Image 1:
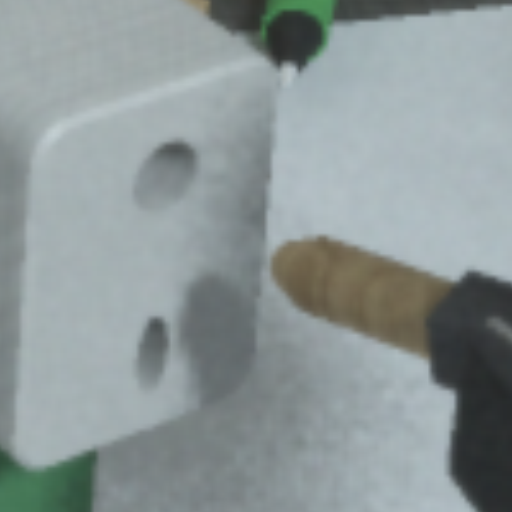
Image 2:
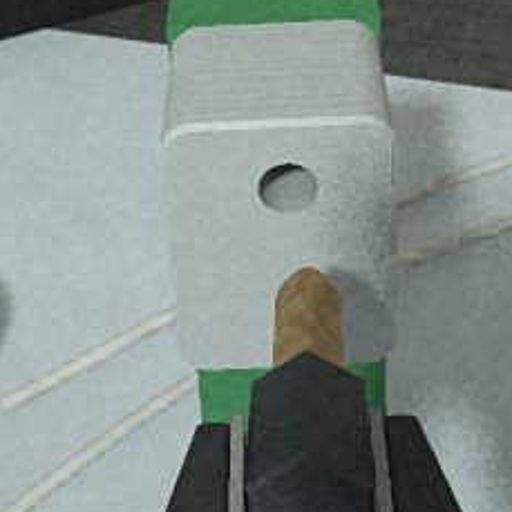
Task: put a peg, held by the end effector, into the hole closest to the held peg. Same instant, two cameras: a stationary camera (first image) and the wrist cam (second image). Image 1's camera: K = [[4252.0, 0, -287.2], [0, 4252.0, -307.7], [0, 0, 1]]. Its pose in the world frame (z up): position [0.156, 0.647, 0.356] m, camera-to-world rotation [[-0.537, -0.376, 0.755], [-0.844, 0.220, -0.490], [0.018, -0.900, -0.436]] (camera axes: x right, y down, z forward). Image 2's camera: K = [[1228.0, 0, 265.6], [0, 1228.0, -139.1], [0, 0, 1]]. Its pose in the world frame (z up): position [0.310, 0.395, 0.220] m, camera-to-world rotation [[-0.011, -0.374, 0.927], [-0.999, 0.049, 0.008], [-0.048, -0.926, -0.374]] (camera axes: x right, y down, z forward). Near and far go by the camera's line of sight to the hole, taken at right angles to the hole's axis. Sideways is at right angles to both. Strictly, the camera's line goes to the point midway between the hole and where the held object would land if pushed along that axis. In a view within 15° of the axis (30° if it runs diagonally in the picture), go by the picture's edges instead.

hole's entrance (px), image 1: (165, 176)
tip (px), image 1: (289, 264)
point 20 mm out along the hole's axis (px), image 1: (285, 266)
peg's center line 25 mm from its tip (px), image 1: (444, 322)
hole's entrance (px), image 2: (288, 188)
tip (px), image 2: (308, 285)
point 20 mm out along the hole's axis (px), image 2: (292, 286)
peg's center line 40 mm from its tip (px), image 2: (309, 470)
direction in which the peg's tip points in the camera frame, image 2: [0.03, -0.10, 0.99]
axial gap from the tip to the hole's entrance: 18.4 mm
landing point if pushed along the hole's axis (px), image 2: (302, 196)
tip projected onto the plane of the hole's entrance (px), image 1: (179, 182)

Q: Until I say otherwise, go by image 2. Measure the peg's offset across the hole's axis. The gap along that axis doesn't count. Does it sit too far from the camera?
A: Yes.

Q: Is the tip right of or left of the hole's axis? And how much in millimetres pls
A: right, 2.0 mm

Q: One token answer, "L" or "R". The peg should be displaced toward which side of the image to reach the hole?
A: L

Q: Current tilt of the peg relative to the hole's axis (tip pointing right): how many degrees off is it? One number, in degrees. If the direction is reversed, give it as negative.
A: 1

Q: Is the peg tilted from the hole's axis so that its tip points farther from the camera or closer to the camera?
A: farther

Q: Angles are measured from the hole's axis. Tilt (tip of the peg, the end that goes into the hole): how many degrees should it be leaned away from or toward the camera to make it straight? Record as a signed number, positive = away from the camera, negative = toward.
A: -16°
